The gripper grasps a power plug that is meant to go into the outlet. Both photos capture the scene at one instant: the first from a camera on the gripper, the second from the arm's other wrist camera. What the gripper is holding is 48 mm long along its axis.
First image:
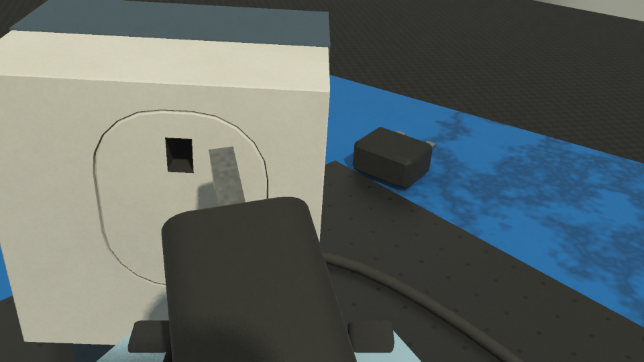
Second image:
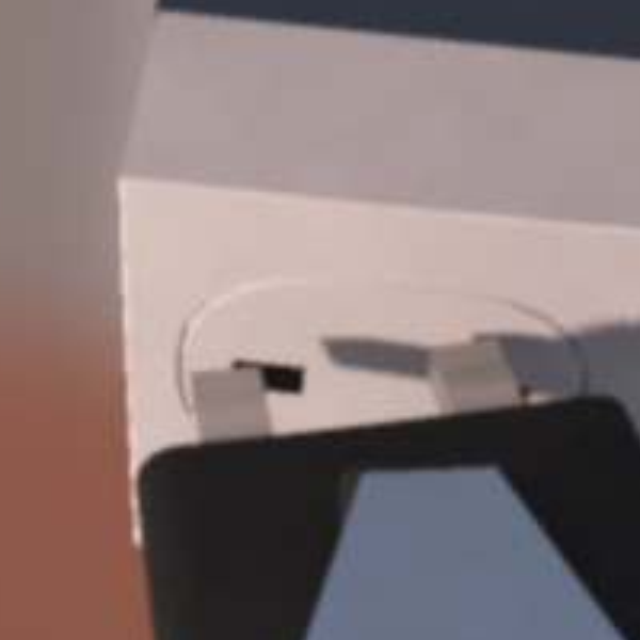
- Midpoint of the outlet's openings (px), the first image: (182, 207)
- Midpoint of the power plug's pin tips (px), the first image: (227, 205)
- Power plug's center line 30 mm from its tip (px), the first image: (254, 351)
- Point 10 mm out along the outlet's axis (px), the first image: (172, 238)
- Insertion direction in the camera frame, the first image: [-0.01, -0.51, 0.86]
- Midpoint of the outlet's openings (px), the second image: (380, 389)
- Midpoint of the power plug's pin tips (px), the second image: (344, 369)
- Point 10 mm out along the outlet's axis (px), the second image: (374, 474)
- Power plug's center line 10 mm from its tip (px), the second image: (365, 441)
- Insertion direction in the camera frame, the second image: [0.06, -0.65, 0.76]
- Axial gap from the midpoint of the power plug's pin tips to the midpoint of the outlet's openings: 5 mm
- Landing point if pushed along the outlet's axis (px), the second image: (347, 329)
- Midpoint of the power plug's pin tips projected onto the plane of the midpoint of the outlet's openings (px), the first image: (230, 191)
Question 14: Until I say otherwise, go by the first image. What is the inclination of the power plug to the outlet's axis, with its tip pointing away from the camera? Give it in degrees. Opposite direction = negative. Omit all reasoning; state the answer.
-9
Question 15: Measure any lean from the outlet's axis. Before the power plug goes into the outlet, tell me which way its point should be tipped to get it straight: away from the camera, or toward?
Away
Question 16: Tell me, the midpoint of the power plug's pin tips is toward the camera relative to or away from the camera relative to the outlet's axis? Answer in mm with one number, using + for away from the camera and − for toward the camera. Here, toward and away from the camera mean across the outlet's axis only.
-6
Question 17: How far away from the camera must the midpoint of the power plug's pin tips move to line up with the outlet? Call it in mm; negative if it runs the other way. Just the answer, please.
+6
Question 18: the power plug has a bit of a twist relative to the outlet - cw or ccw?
ccw
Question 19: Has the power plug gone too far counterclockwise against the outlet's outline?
Yes
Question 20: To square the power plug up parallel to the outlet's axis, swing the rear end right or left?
Left
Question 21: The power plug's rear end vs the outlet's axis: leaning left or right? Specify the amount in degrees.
Right, 17 deg
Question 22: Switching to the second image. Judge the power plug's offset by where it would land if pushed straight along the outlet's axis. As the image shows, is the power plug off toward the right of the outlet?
No
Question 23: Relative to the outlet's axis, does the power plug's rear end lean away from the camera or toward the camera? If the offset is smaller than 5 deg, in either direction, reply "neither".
Toward
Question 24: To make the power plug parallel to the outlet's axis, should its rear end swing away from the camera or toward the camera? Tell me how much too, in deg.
Away, 14 deg
